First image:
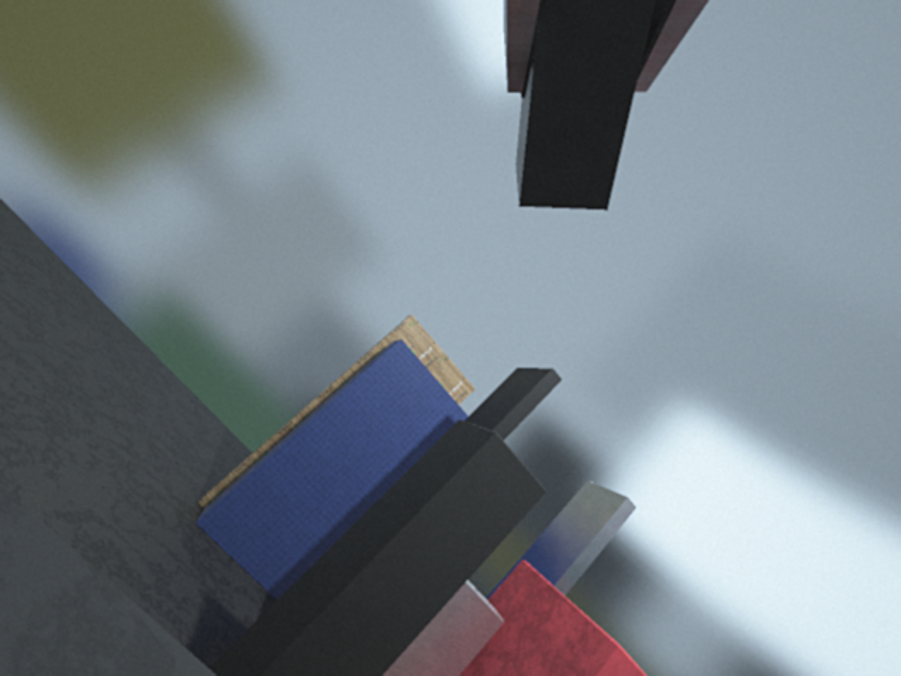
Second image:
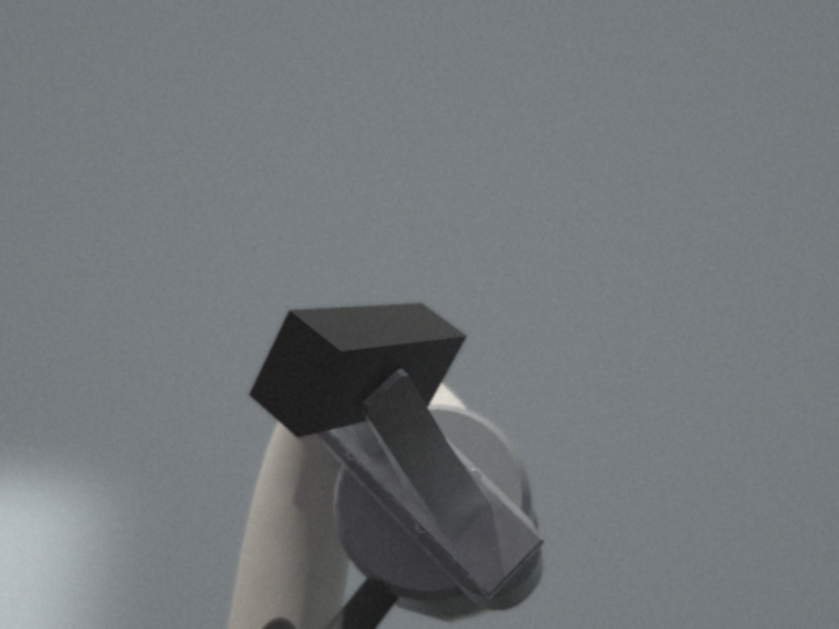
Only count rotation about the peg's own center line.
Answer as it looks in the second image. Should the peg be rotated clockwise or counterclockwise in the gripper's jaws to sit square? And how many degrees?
clockwise, 5°

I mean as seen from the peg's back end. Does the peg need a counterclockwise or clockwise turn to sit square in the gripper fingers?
counterclockwise

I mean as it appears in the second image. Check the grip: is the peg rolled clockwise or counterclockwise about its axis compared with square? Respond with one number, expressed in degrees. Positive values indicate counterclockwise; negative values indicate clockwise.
+5
